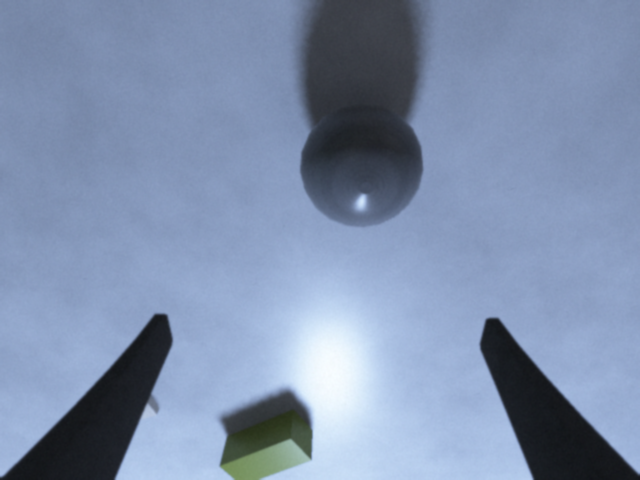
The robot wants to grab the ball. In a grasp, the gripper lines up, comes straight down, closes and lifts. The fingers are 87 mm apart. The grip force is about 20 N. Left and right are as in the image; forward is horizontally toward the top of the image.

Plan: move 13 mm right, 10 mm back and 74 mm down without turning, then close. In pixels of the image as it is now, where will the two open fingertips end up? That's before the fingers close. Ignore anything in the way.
(259, 237) and (450, 238)

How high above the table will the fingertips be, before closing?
45 mm

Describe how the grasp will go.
The fingers miss it, and close on air.
